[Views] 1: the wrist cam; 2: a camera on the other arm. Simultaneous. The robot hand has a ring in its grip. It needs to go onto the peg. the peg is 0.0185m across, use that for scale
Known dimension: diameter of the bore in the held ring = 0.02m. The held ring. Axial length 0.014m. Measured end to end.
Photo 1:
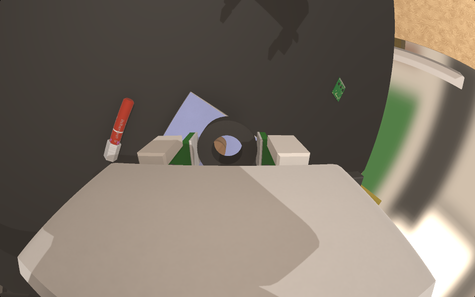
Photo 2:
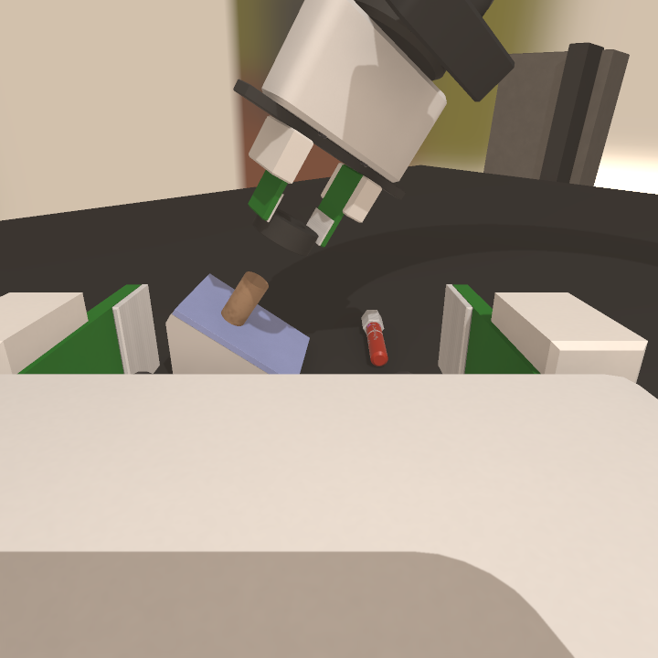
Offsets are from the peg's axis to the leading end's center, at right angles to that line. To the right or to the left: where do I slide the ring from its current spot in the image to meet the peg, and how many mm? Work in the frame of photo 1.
To the left, 12.4 mm

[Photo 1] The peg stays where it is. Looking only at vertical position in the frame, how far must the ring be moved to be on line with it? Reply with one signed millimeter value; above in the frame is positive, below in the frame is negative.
-14.8 mm

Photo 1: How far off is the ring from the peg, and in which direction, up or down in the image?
14.8 mm up

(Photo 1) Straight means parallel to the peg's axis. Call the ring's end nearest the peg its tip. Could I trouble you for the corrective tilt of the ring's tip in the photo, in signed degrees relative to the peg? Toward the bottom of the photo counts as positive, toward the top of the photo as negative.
+9.5°

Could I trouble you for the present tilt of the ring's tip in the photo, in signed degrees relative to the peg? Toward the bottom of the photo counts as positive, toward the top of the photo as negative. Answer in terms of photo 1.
-9.5°

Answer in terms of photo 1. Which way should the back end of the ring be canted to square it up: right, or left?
It should be canted right.

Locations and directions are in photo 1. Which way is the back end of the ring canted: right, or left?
It's canted left.
